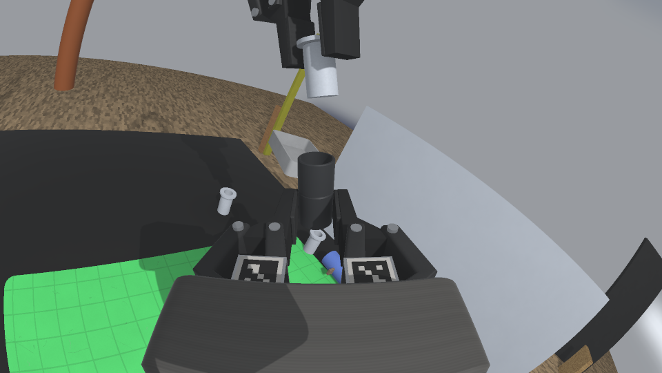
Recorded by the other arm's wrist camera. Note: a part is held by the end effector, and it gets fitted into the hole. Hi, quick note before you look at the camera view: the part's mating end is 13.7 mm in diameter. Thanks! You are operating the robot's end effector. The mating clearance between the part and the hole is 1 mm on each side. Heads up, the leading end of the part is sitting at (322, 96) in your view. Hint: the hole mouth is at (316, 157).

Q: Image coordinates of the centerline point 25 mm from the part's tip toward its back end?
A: (317, 42)

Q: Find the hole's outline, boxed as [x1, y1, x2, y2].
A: [300, 152, 332, 164]

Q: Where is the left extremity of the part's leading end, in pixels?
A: (307, 98)

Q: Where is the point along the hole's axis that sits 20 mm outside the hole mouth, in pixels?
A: (317, 116)

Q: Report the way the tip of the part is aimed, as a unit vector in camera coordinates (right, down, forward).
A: [0.09, 0.95, 0.31]

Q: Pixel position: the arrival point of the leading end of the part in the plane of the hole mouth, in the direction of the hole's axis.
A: (320, 158)

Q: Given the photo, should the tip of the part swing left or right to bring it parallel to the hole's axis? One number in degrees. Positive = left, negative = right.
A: 7

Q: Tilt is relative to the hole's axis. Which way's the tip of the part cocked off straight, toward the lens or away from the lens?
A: Toward
